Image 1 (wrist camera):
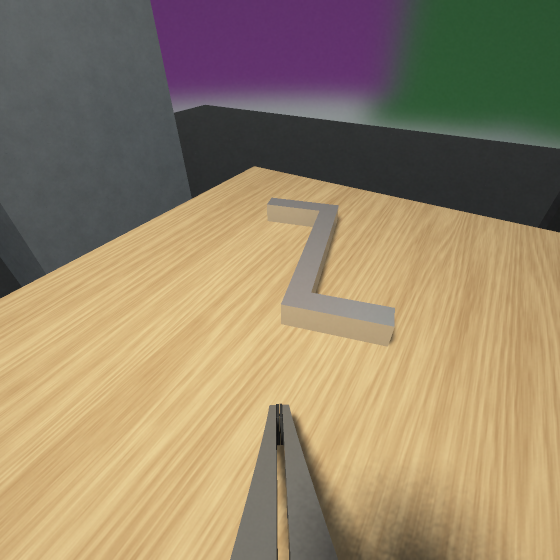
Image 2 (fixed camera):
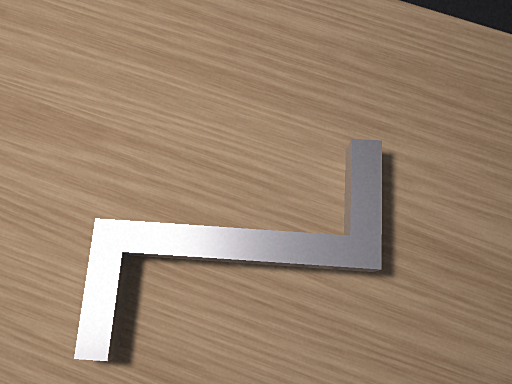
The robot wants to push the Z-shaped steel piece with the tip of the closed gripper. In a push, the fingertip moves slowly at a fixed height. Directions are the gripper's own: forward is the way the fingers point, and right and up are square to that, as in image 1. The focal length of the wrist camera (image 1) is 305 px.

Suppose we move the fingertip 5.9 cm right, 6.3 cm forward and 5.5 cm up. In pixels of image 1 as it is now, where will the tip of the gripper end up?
(362, 293)

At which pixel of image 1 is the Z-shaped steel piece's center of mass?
(315, 253)

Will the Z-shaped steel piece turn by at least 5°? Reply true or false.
true
